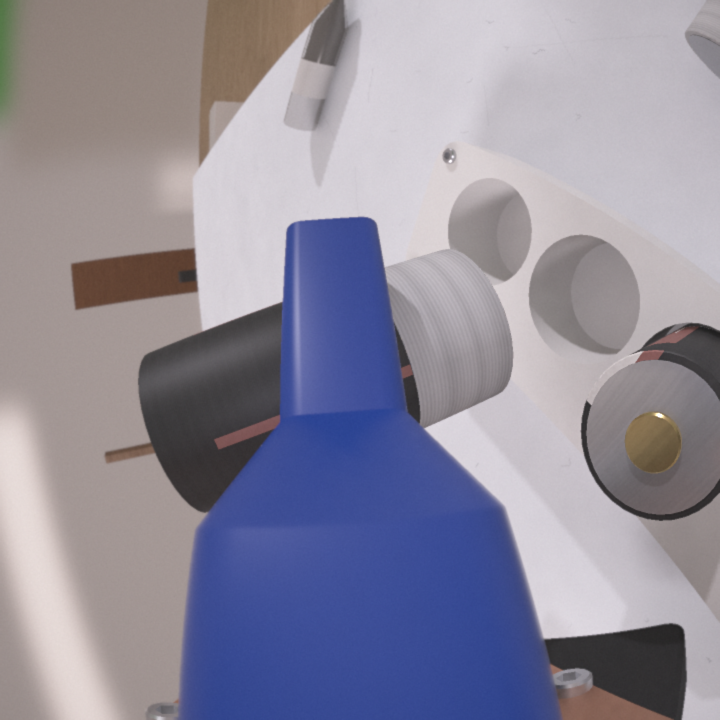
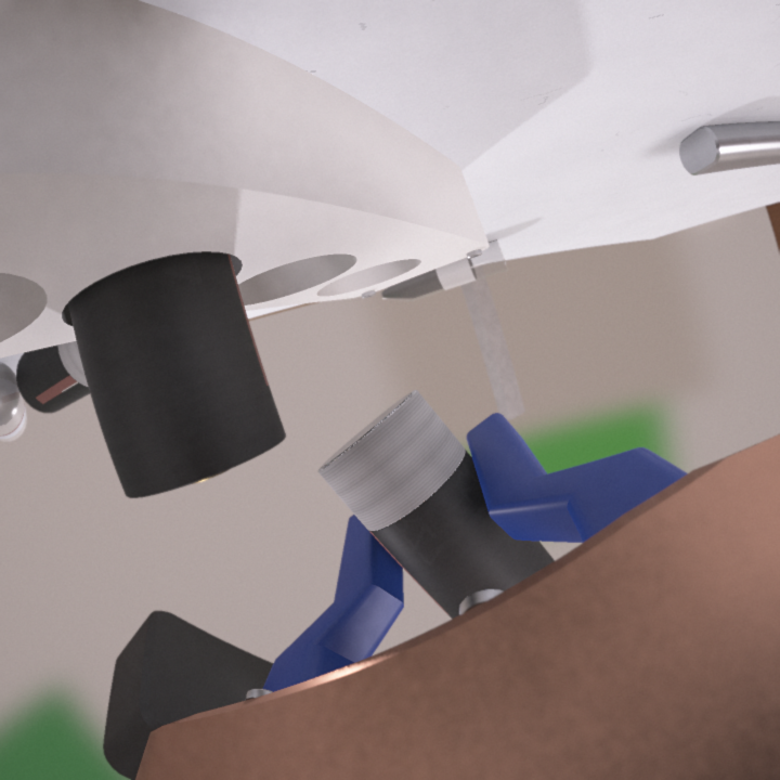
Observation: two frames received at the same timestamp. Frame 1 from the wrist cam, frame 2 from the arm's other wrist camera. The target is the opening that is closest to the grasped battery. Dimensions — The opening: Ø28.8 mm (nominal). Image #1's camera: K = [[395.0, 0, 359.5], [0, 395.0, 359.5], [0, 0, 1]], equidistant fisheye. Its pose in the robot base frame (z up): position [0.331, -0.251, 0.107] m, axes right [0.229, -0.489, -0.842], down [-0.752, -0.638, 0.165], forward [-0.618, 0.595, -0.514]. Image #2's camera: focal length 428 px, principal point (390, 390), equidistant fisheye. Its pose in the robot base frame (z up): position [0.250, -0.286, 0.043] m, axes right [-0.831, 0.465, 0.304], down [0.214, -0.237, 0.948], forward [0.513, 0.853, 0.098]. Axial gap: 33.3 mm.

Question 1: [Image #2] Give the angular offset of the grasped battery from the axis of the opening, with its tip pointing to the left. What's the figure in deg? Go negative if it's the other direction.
+21

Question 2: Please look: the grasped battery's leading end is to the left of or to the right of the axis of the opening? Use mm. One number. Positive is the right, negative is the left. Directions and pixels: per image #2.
+5.6
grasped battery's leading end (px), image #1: (467, 323)
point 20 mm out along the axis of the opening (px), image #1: (534, 305)
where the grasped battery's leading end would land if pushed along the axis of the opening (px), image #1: (561, 308)
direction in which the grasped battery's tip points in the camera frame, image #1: [0.92, -0.35, 0.18]
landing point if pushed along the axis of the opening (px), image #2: (315, 272)
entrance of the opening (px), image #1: (580, 299)
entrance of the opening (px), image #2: (289, 281)

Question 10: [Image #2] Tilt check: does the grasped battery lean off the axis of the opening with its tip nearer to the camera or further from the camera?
further

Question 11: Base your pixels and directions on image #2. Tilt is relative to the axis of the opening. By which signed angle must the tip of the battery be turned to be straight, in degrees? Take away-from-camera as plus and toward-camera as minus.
-8°
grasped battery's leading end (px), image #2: (366, 429)
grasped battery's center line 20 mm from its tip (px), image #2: (428, 502)
